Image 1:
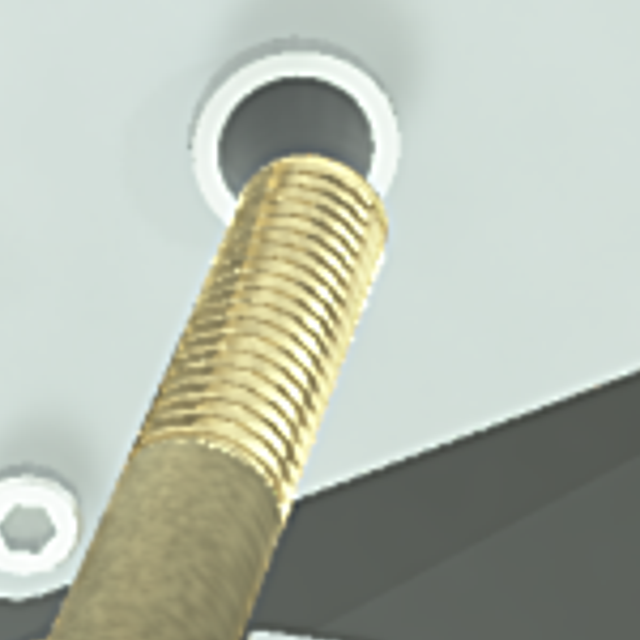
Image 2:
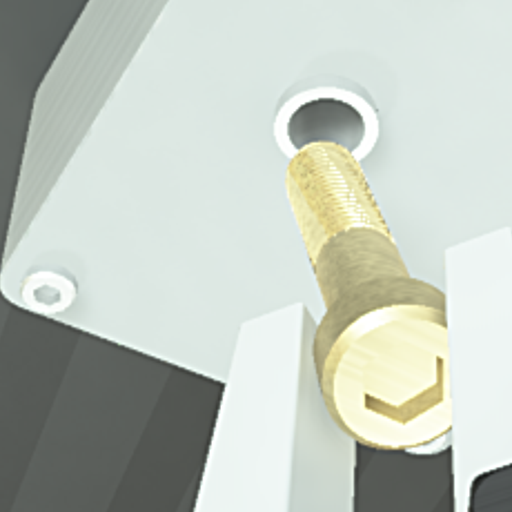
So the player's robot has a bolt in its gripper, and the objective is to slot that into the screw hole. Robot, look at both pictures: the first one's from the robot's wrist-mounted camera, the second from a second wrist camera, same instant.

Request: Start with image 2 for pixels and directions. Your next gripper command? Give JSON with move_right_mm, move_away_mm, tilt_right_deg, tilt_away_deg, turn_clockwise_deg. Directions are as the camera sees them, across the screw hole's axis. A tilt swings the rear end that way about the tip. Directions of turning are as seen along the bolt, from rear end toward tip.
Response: {"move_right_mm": 0.6, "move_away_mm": 0.2, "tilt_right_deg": -7, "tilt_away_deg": 20, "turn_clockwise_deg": 0}
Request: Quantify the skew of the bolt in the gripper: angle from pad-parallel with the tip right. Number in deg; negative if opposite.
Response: -14.8
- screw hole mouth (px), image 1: (296, 150)
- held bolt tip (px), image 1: (315, 217)
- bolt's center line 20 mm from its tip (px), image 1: (220, 452)
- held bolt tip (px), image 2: (322, 176)
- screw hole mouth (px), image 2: (326, 129)
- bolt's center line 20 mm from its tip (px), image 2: (351, 249)
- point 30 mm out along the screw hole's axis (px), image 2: (331, 328)
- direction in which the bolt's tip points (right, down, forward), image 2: [-0.18, -0.38, 0.91]
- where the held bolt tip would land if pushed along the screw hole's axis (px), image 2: (321, 128)
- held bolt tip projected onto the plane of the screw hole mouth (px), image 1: (301, 159)
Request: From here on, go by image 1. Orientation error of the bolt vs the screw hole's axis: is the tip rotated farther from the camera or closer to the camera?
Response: closer
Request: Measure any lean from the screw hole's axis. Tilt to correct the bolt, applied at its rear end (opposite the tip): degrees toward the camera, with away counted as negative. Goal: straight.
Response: 7.1°
